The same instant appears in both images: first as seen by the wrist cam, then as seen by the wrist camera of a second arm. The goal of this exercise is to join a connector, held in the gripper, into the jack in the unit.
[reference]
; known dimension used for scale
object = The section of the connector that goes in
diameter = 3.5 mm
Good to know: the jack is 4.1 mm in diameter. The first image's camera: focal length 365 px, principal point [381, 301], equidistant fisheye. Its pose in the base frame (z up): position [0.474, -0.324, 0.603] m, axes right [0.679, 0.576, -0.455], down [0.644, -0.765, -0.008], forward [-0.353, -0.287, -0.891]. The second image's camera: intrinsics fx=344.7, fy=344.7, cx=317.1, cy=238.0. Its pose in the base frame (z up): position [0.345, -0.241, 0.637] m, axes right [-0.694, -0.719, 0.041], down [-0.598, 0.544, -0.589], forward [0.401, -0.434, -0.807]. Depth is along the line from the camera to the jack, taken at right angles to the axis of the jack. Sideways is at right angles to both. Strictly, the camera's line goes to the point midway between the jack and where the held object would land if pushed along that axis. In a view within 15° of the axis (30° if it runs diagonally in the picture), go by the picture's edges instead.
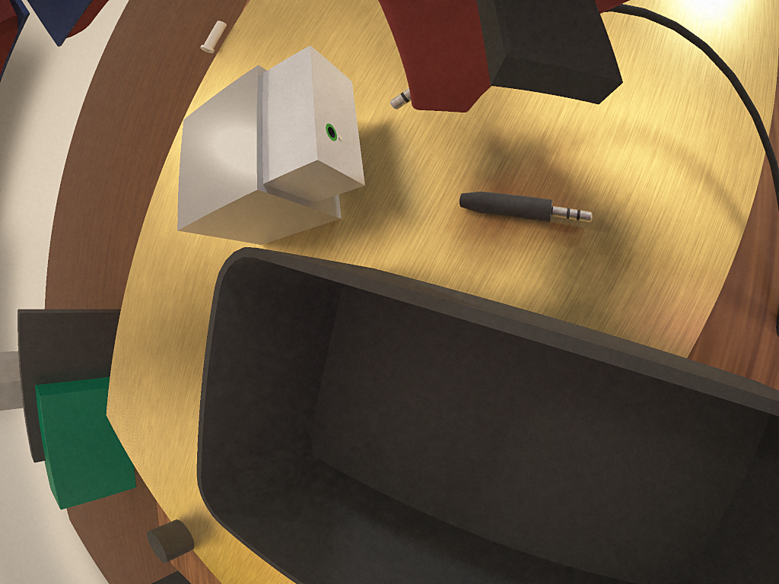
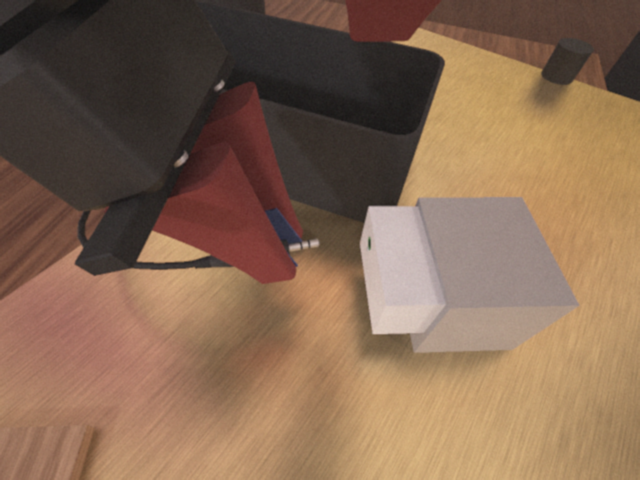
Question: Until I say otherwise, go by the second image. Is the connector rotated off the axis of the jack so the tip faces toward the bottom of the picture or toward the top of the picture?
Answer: up

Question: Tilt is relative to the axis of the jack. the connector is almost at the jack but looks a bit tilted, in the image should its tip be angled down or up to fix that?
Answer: its tip should be angled down.

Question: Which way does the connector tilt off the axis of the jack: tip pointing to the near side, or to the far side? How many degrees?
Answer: 12.6 degrees to the far side

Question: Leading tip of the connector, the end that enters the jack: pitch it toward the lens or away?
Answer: Toward the lens

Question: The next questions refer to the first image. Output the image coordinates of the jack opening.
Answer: [331, 132]

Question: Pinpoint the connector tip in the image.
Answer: [392, 105]

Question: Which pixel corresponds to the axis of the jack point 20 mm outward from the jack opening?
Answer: [386, 110]

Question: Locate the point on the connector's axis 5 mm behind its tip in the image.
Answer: [406, 96]

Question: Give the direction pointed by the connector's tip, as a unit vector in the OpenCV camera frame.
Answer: [-0.78, 0.39, 0.49]

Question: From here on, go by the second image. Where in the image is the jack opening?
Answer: [369, 243]

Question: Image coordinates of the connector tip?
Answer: [318, 242]

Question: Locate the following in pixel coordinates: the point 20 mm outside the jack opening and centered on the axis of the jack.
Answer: [324, 243]

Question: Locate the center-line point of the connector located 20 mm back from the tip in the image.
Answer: [273, 250]

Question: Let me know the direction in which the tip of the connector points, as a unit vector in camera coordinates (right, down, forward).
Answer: [0.95, -0.16, 0.27]

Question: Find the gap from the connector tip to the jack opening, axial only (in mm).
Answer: 23

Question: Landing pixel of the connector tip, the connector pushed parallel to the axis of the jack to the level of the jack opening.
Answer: [369, 241]

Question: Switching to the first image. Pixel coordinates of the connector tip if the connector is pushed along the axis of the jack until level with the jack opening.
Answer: [329, 131]
